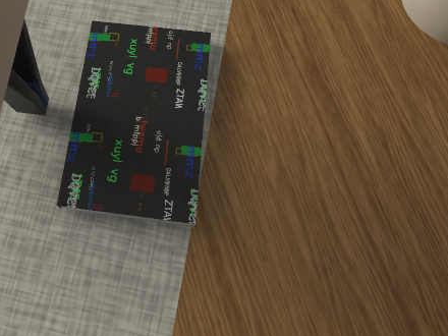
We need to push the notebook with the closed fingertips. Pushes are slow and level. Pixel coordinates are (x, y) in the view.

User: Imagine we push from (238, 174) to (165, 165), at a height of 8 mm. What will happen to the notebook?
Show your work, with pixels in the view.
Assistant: In the view, it goes mostly left.
The center of mass is at (139, 116).
The push's line passes below the center of mass.
Pushing left, below the center of mass, turns it clockwise.
Answer: It slides, and turns clockwise by about 15° (seen from above).
